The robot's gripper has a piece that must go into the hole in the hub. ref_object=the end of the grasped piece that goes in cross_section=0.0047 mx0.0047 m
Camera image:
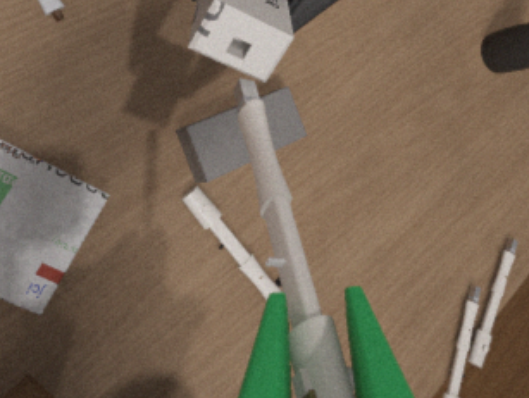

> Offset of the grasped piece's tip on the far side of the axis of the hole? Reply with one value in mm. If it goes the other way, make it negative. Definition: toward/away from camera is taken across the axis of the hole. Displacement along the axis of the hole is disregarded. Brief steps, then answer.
Tip at (243,85), hole at (238,48)
Gap along the axis ≈ 1.3 mm
Pushed straight in, it lands at (243,83)
Its miss has a component of 34.3 px further from the camera
Scale that way ≈ 3.15 px/mm
Offset = 34.3 / 3.15 = 10.9 mm
Answer: 10.9

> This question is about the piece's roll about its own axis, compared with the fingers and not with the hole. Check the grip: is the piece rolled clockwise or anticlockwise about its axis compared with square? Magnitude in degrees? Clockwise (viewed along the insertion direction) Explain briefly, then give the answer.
Across its tip, its midline runs from (235,84) to (251,86)
Square in the fingers, that would run from (235,87) to (251,83)
So it's rolled about 30° clockwise
Answer: Clockwise, 30°

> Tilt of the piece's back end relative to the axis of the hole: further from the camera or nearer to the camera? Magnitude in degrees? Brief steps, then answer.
Tip at (243,85)
50 mm back along its center line: (285,241)
If it were straight, that would be at (244,214)
The difference has a component of 33.5 px further from the camera
At about 3.5 px/mm, that's 33.5 / 3.5 = 9.6 mm
Its back end leans asin(9.6 / 50) = 11° that way, so its tip points nearer to the camera
Answer: Further, 11°

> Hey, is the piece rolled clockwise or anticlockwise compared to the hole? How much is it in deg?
Anticlockwise, 6°

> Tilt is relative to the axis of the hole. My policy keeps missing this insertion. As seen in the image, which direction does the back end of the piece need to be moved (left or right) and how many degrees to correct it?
Left, 10 degrees

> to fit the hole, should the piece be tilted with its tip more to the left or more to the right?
right

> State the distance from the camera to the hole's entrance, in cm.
14.9 cm

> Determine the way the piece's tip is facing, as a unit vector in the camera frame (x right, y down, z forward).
[-0.25, -0.65, 0.72]

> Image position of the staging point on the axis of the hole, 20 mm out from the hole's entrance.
(238,87)
